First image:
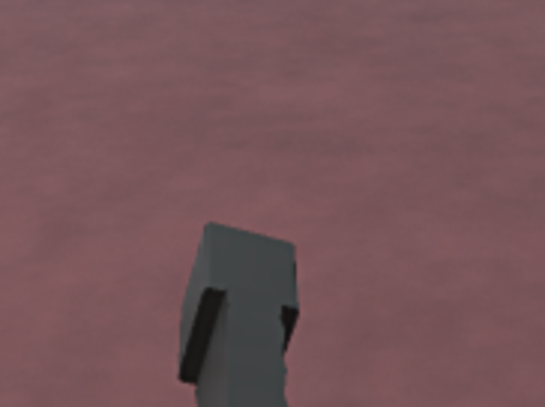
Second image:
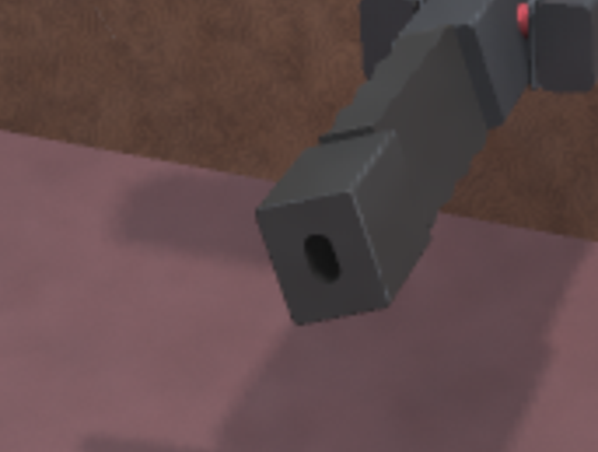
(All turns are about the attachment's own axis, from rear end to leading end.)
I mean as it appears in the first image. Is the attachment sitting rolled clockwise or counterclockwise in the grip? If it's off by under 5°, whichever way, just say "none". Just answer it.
Clockwise
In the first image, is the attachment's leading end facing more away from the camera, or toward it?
Away
